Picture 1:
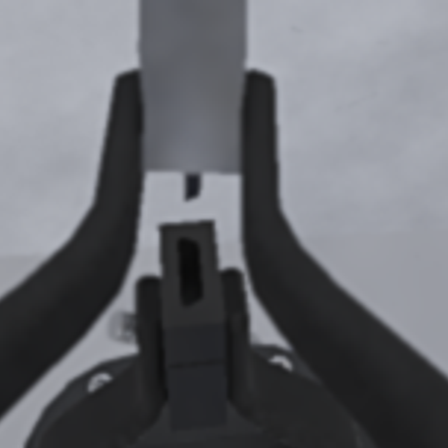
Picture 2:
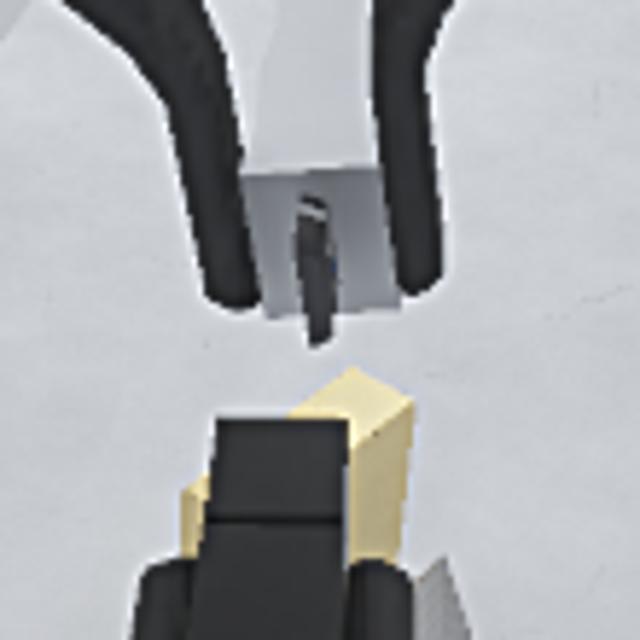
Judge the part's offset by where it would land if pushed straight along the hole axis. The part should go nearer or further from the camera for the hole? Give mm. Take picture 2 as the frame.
Further, 1 mm.

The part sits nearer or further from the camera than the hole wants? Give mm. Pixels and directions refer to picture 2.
Nearer, 1 mm.

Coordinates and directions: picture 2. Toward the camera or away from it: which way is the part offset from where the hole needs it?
Toward

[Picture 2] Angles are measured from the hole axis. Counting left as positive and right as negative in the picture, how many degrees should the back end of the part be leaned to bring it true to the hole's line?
2°

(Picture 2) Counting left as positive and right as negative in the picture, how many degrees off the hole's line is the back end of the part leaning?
-2°

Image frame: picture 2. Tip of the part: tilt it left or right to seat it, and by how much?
Right by 2°

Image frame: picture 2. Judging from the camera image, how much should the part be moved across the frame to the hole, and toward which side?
1 mm toward the left

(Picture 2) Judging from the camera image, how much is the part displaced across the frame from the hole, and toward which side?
1 mm toward the right

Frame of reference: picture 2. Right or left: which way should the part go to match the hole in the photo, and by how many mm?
Left, 1 mm
